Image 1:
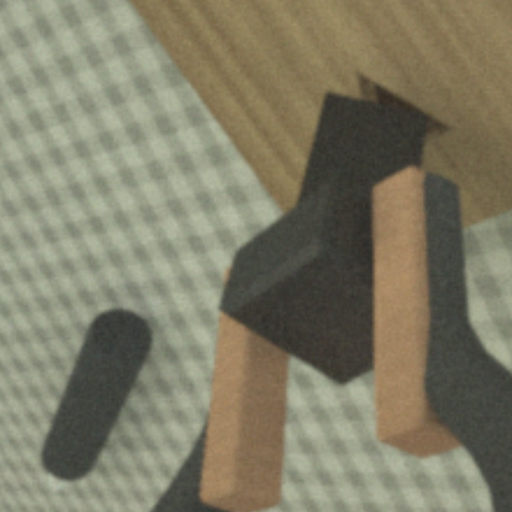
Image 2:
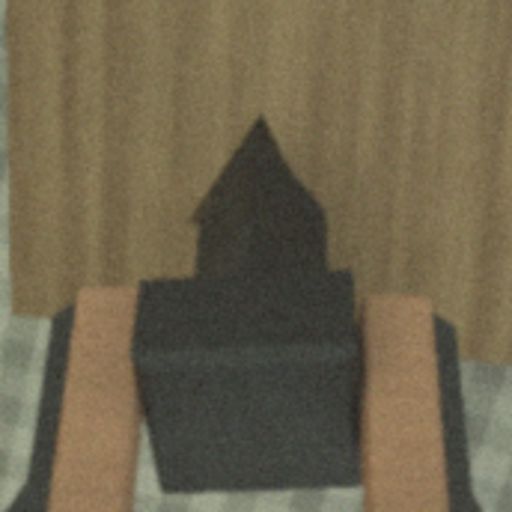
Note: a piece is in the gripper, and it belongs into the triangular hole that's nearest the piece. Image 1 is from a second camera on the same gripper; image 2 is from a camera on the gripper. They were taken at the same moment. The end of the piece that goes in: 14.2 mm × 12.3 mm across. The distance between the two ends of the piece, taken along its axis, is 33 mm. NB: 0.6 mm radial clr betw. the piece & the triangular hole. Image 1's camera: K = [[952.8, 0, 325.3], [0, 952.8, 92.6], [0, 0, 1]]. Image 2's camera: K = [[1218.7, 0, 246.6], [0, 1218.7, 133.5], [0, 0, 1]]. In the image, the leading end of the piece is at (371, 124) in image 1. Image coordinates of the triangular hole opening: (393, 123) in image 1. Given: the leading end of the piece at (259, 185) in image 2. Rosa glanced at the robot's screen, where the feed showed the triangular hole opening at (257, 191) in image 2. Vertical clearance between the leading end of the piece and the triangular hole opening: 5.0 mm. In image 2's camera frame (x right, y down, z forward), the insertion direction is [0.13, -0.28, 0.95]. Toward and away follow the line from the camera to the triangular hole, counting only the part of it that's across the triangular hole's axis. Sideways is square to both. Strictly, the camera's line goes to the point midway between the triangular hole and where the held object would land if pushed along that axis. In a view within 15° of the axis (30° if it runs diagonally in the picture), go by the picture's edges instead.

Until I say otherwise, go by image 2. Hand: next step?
Swing the piece's tail end 12 deg to the left and 18 deg nearer to the camera, pivoting on its leading end. Roll it 6 deg clockwise, as seen from its tail end. Move the piece 3 mm further from the camera. Then guide it straight in.
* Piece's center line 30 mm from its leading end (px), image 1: (336, 300)
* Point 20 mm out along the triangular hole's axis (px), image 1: (325, 196)
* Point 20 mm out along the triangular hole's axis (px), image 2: (232, 257)
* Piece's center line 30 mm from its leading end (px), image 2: (253, 401)
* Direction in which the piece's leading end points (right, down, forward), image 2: [0.02, -0.61, 0.79]
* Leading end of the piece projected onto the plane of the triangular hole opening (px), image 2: (264, 171)
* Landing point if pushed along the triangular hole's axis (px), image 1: (387, 108)
